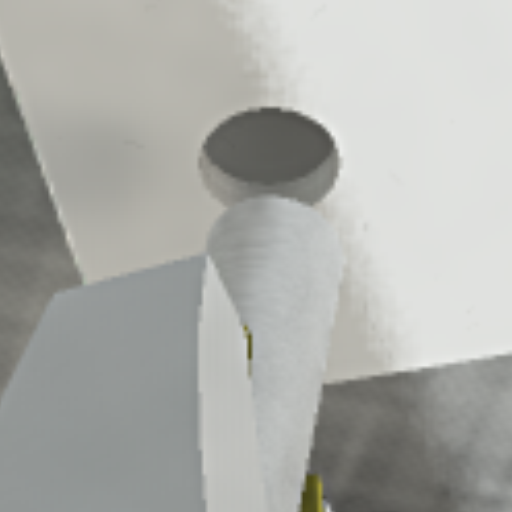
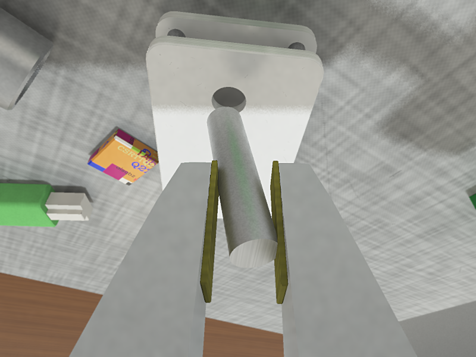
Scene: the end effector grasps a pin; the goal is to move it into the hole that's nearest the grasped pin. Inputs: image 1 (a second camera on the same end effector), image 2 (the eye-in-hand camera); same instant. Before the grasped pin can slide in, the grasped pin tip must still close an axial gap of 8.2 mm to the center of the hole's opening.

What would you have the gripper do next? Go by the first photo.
Swing the pin's back end 8° right and 9° to the far side, pivoting on its tip. Shift the pin 0.8 mm to the near side. Then push it straight in.
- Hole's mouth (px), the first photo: [269, 163]
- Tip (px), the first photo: [274, 256]
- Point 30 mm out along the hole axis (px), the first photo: [277, 509]
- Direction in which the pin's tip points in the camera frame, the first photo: [0.15, -0.49, 0.86]
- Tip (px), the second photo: [224, 121]
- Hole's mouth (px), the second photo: [228, 101]
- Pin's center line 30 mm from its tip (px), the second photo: [246, 216]
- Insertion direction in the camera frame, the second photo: [0.02, -0.76, 0.65]
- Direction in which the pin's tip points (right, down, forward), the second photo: [-0.17, -0.69, 0.70]
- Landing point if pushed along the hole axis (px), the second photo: [225, 101]
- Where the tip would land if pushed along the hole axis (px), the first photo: [272, 173]
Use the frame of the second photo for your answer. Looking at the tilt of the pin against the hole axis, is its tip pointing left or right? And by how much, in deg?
Left, 10°
